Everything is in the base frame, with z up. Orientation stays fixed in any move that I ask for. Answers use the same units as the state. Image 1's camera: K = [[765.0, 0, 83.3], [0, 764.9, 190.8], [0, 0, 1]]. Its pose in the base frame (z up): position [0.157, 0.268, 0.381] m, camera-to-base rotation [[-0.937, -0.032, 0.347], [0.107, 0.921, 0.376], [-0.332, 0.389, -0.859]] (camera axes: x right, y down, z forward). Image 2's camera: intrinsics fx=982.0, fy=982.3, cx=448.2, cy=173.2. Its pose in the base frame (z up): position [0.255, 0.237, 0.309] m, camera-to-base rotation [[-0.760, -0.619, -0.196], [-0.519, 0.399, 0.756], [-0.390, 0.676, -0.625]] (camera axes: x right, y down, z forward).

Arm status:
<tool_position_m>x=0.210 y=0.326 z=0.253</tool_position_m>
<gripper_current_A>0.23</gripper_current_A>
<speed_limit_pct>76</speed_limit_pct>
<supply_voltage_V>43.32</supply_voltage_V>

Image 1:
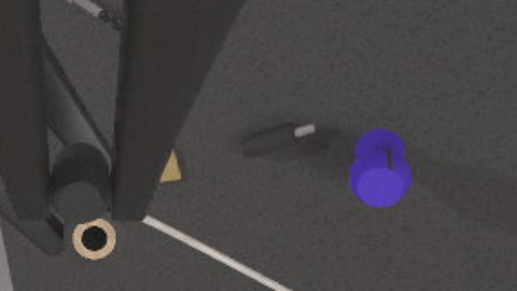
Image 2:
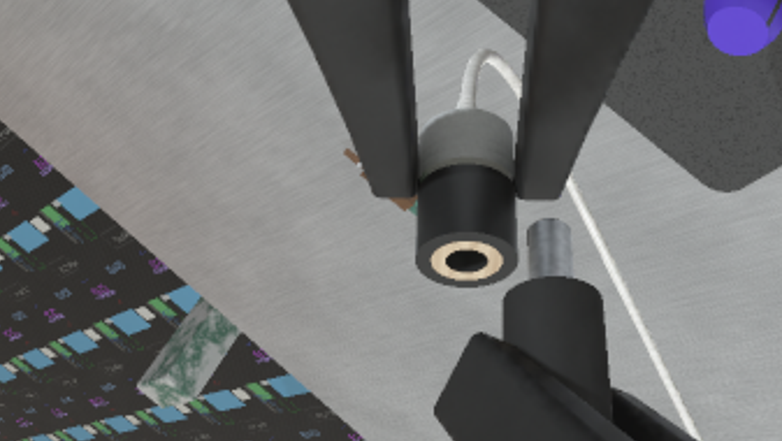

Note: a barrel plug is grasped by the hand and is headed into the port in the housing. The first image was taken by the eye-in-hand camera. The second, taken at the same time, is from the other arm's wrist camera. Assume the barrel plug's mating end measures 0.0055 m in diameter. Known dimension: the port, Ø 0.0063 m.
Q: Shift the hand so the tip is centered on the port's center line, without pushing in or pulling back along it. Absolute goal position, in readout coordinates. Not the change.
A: x=0.208 y=0.347 z=0.255
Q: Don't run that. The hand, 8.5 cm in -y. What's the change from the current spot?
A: x=0.000 y=-0.085 z=0.000
